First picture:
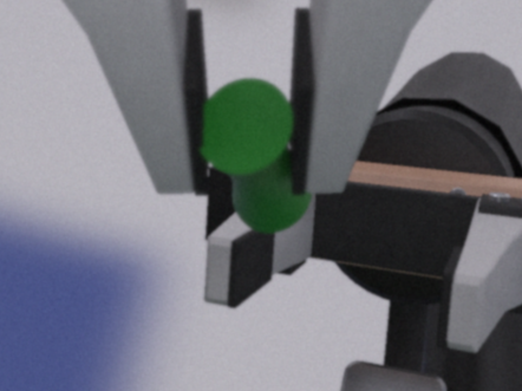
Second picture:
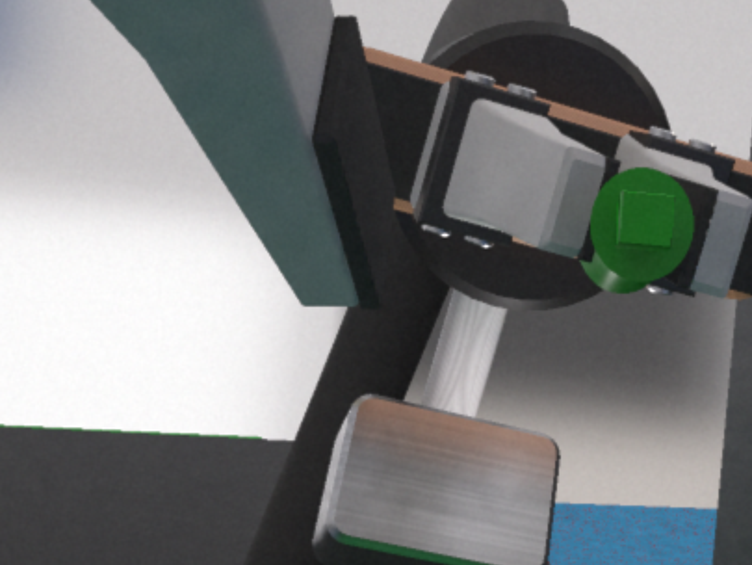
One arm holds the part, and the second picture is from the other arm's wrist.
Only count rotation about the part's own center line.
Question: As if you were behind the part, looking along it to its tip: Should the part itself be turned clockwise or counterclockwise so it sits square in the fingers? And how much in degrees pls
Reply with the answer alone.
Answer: Counterclockwise, 8.8 deg
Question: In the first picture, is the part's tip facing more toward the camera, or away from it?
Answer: Away
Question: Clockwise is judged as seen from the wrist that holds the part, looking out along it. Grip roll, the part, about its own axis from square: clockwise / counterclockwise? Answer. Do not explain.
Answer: Clockwise
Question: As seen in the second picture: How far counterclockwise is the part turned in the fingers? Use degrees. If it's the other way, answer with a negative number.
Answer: 8.8
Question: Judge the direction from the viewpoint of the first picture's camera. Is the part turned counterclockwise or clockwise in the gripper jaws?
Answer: Clockwise
